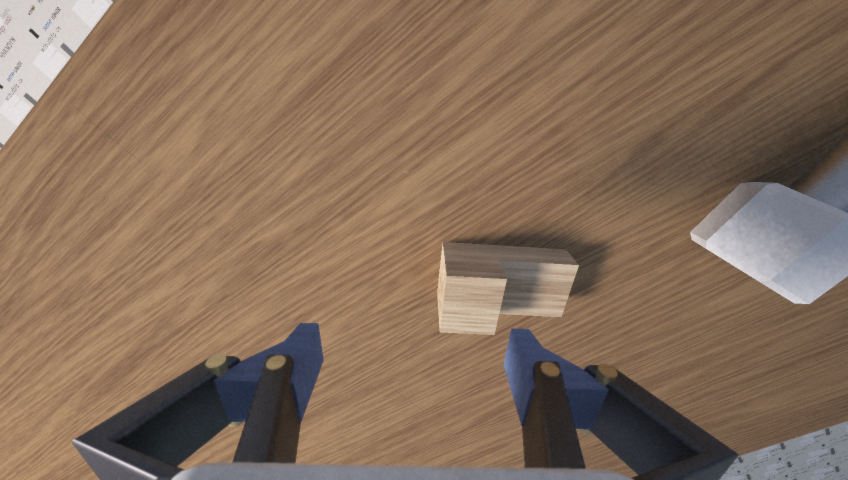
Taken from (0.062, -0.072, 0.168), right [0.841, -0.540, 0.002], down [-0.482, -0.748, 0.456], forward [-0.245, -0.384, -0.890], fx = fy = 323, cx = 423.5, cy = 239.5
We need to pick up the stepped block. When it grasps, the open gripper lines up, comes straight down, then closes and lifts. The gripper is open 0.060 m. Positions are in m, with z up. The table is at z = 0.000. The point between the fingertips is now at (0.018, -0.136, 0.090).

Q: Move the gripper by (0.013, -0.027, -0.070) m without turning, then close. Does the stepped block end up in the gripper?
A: Yes

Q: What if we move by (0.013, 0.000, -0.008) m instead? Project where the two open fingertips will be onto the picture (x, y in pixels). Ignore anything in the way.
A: (357, 310) and (537, 315)

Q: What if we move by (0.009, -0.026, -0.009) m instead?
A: (394, 359) and (555, 363)

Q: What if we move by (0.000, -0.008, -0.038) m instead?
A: (357, 289) and (494, 293)

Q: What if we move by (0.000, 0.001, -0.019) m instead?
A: (334, 303) and (494, 307)
